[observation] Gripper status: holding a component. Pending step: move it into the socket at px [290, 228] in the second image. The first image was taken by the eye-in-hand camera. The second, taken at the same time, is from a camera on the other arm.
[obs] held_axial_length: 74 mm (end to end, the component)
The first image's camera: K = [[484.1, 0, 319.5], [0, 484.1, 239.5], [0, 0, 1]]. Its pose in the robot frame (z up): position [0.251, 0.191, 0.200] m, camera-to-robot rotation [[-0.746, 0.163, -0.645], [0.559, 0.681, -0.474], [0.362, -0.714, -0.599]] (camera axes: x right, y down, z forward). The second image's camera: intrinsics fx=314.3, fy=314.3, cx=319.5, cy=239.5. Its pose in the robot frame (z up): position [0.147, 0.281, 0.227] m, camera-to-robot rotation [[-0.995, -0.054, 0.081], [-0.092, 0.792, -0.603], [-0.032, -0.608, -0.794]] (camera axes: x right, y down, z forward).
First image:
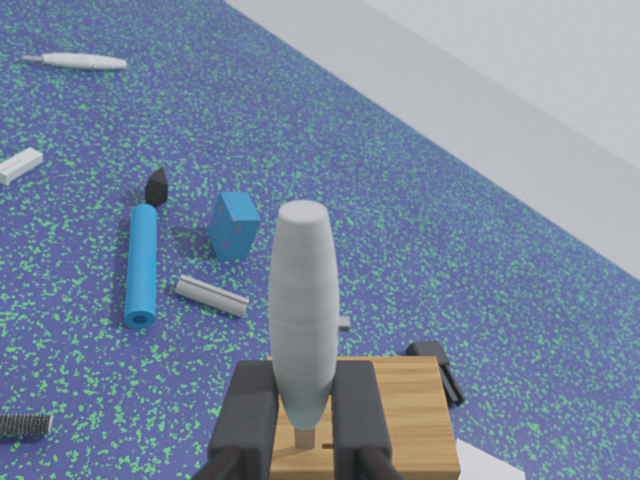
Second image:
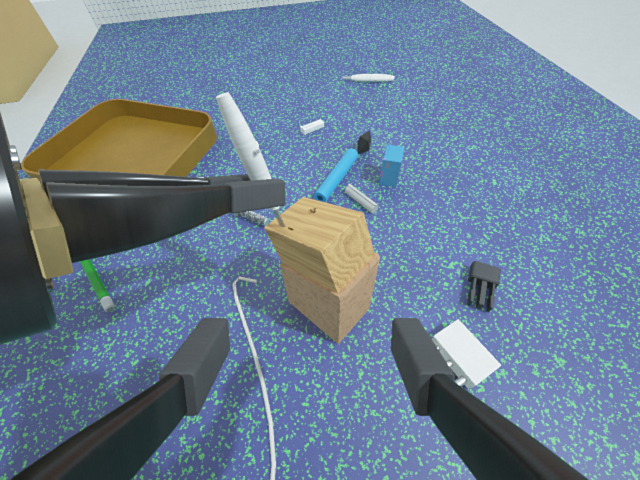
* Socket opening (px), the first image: (332, 446)
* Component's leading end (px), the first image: (304, 446)
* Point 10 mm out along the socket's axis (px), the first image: (332, 425)
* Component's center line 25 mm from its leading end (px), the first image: (304, 390)
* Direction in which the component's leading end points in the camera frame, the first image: [-0.02, 0.77, 0.64]
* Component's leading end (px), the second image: (282, 225)
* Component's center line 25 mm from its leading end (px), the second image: (265, 189)
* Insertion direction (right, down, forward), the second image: [0.30, 0.75, 0.59]
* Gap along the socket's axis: 0 mm
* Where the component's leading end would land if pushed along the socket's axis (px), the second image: (282, 226)
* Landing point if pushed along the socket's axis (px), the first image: (304, 447)
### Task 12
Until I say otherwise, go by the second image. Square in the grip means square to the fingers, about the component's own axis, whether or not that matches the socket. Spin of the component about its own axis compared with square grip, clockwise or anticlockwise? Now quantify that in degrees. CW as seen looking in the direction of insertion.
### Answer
0°
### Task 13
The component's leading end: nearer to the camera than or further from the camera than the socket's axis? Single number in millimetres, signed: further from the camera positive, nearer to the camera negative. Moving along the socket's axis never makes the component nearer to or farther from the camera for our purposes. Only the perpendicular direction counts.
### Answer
6
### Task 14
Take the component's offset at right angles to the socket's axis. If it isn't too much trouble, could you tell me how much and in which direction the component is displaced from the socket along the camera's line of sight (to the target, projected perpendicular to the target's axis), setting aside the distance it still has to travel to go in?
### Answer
6 mm away from the camera
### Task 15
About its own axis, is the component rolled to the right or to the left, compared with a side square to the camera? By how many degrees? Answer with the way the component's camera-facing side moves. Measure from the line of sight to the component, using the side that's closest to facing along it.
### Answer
Unclear from this view: somewhere between 21° right and 68° right. A closer look or another angle would help.
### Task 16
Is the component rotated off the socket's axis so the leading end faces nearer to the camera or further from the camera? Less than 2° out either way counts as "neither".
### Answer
neither
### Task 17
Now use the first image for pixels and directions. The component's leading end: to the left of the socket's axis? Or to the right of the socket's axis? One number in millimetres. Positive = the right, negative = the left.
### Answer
-7
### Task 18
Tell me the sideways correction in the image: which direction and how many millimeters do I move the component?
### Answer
Right, 7 mm
